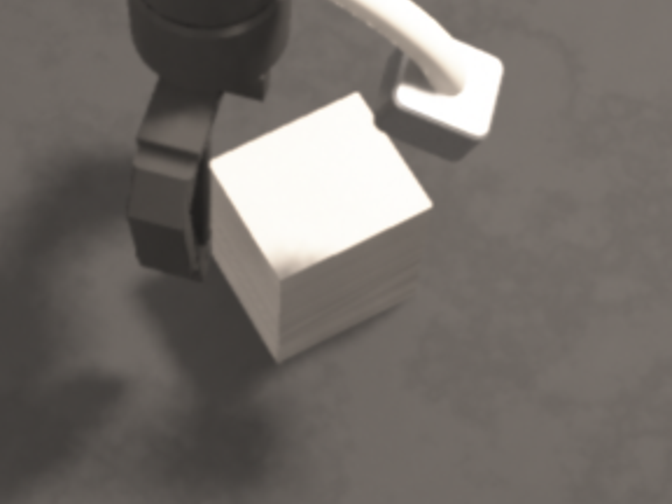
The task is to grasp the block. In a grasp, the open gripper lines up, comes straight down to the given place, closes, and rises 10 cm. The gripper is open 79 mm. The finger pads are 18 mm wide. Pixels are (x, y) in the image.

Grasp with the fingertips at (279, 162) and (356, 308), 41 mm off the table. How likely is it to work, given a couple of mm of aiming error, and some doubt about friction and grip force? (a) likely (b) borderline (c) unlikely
a
